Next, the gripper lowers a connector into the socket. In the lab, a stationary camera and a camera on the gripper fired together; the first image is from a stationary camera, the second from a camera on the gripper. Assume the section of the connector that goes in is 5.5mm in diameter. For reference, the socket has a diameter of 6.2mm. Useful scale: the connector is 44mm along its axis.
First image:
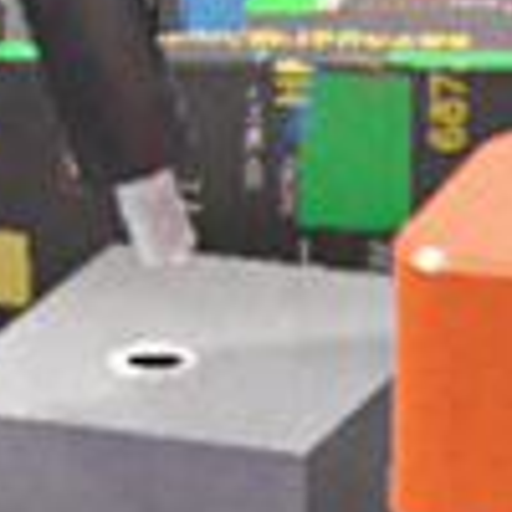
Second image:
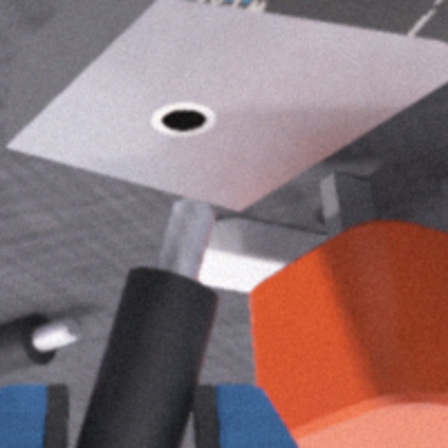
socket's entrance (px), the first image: (154, 360)
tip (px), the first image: (168, 256)
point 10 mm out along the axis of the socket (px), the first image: (152, 262)
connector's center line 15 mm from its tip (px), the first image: (122, 120)
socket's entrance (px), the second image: (183, 119)
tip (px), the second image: (196, 204)
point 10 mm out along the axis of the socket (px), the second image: (187, 188)
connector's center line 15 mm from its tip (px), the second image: (164, 318)
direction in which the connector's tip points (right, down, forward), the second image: [0.30, -0.82, 0.49]
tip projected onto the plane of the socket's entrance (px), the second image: (192, 128)
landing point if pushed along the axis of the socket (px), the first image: (170, 367)
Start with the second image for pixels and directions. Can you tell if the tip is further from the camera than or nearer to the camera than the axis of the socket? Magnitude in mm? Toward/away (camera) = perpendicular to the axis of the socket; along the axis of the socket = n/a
2.3 mm further
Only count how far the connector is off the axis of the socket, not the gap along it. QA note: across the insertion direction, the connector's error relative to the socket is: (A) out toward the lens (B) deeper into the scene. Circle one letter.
B
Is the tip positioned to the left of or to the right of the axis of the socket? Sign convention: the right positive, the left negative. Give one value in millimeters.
1.1
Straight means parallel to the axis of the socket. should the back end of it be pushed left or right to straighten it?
right
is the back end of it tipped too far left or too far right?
left
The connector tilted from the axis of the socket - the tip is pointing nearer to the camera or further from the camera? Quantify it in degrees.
4° nearer
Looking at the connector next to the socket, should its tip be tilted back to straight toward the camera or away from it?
Its tip should be tilted back away from the camera.
